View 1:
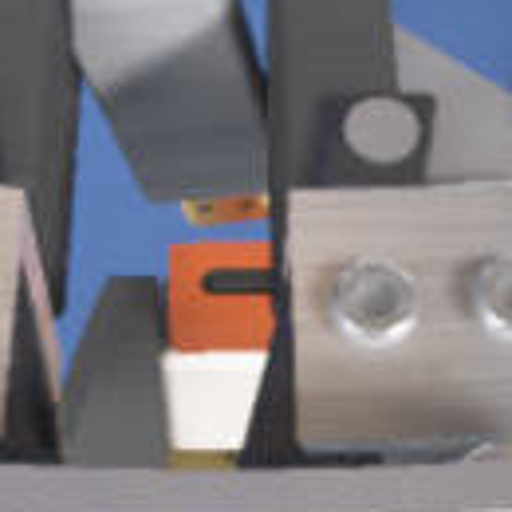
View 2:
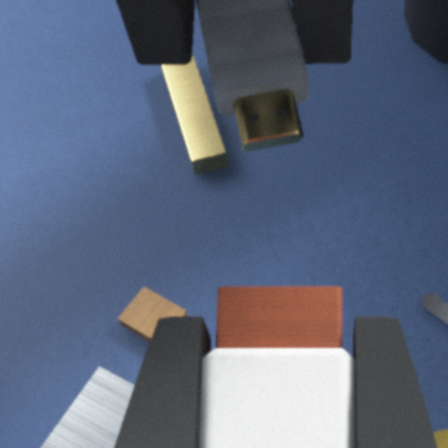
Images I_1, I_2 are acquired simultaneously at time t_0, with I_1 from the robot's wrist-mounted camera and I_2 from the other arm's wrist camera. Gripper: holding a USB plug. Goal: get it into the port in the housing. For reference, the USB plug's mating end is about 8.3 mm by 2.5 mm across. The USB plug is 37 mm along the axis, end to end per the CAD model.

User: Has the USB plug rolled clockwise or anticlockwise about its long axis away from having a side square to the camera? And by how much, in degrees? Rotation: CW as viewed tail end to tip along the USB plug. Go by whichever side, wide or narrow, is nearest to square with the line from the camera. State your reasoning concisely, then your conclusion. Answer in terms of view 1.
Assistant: Across its tip, its midline runs from [188, 216] to [278, 207]
Square to the camera, that would run from [190, 229] to [275, 195]
So it's rolled about 19° clockwise
Answer: 19 degrees clockwise
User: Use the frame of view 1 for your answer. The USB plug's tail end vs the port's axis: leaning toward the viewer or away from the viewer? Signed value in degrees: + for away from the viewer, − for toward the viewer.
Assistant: 0
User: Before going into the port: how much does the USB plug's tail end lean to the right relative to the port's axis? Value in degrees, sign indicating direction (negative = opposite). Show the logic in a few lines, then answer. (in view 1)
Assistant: Tip at [233, 212]
30 mm back along its center line: [153, 17]
If it were straight, that would be at [236, 14]
The difference has a component of 82.8 px to the left
At about 13.67 px/mm, that's 82.8 / 13.67 = 6.1 mm
Its tail end leans asin(6.1 / 30) = 12° that way, so its tip points to the right
Answer: -12
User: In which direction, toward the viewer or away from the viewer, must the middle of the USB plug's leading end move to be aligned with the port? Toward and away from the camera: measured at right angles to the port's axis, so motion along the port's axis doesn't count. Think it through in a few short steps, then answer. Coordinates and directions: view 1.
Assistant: View 1: tip at [233, 212], port at [243, 282]
View 2: tip at [272, 142], port at [281, 301]
Let g be the gap along the axis, d the offset away from view 1's camera, and s the offset to the right in view 1
s ≈ -1.1 mm
In view 1 it looks 6.3 mm out along the axis: 0.44 g + 0.9 d + 0.01 s = 6.3
In view 2 it looks 20.6 mm out along the axis: 0.93 g - 0.38 d + 0.03 s = 20.6
Solving: g = 20.9 mm, d = -3.2 mm
Answer: Away
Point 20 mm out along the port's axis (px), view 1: [246, 186]
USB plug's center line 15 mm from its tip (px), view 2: [252, 48]
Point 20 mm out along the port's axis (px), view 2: [283, 162]
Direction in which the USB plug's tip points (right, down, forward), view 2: [0.20, 0.94, -0.29]
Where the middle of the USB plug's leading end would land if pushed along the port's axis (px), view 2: [269, 291]
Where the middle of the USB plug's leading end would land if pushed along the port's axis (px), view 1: [231, 309]
